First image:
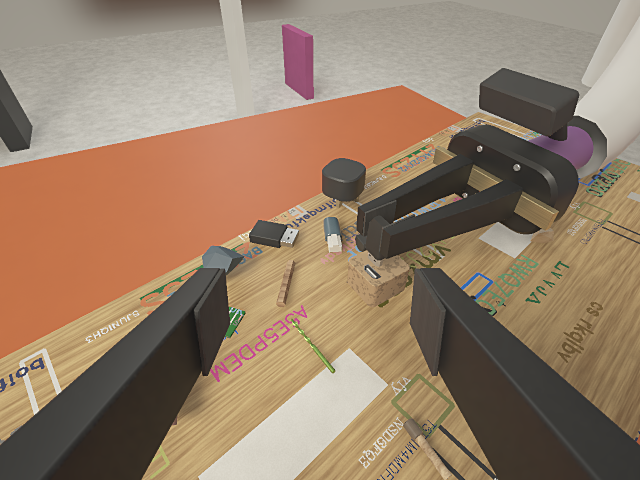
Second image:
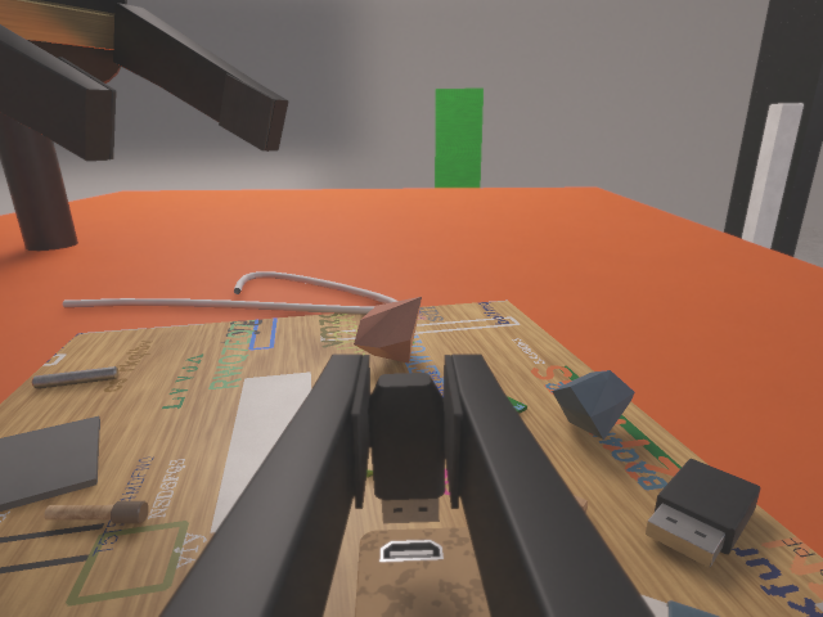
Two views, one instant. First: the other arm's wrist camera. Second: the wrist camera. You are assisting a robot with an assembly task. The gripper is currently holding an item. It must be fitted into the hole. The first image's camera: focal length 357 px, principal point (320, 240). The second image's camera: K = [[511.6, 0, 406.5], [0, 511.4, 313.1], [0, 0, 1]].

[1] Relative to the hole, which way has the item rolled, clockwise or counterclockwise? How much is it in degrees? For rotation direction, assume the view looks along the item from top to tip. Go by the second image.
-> clockwise, 2°
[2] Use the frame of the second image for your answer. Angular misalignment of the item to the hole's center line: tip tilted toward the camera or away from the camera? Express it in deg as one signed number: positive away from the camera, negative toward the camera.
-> 1
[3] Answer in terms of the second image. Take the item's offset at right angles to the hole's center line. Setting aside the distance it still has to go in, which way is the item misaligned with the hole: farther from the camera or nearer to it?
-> Nearer
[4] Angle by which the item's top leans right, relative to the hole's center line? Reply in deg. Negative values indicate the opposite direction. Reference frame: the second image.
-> -2
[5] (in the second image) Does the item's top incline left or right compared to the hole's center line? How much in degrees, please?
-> left, 2°
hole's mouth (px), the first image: (371, 272)
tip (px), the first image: (373, 260)
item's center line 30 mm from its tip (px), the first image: (379, 231)
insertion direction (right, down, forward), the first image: [0.00, 0.74, 0.67]
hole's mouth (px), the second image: (411, 550)
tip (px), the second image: (411, 516)
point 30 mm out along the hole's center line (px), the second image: (410, 453)
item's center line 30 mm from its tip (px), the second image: (406, 414)
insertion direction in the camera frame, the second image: [0.01, 0.94, 0.34]
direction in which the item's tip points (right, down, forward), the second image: [0.04, 0.93, 0.36]
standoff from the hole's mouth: 12 mm
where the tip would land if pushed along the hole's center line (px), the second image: (411, 553)
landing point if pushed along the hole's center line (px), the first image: (372, 271)
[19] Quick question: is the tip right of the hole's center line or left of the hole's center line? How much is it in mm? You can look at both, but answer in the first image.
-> right, 1 mm
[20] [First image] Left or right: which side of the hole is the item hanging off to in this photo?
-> right
